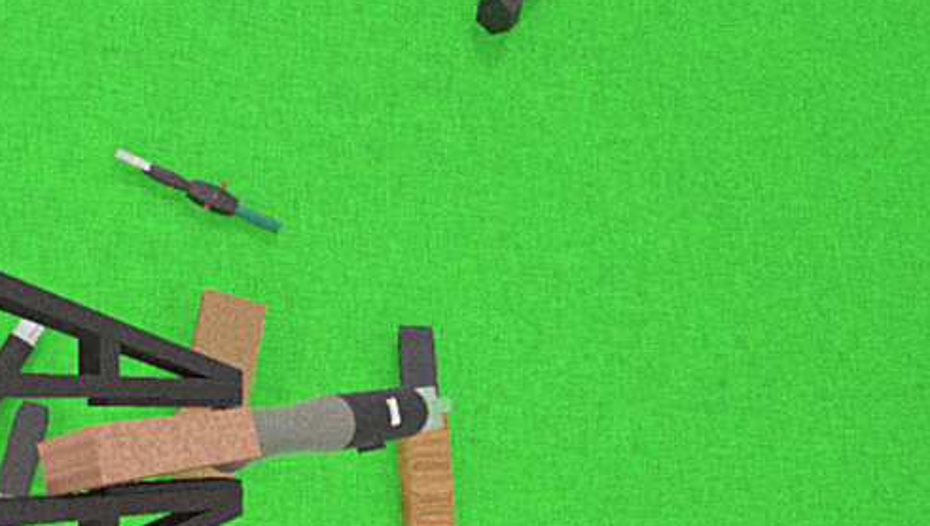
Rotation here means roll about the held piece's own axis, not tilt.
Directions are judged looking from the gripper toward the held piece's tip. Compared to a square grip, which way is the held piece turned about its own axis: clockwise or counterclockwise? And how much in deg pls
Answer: Counterclockwise, 12.0°
